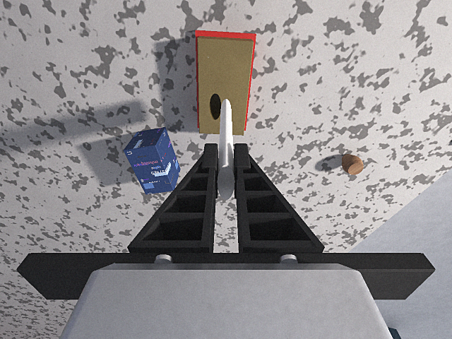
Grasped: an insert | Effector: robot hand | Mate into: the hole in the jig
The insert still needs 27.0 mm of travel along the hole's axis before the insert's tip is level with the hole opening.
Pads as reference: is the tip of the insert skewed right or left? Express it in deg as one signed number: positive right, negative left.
0
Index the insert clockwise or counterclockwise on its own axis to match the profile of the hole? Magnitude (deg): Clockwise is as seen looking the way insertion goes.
Clockwise, 3°
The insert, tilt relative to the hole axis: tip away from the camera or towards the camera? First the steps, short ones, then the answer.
If it were straight, the insert would be seen about 21° from end-on
It's seen about 23° from end-on
Its back end leans 23 - 21 = 2° away from the camera, so its tip points towards the camera
Final answer: Towards
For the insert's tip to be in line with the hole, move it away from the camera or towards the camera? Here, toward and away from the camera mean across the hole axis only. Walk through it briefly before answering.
Tip at (225, 112), hole at (215, 107)
Gap along the axis ≈ 27.0 mm
Pushed straight in, it lands at (226, 101)
Its miss has a component of 6.3 px towards the camera
Scale that way ≈ 1.09 px/mm
Offset = 6.3 / 1.09 = 5.8 mm
Final answer: Away
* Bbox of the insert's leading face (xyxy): [220, 99, 231, 125]
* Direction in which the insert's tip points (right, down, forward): [0.00, -0.60, 0.80]
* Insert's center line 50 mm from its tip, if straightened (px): (225, 142)
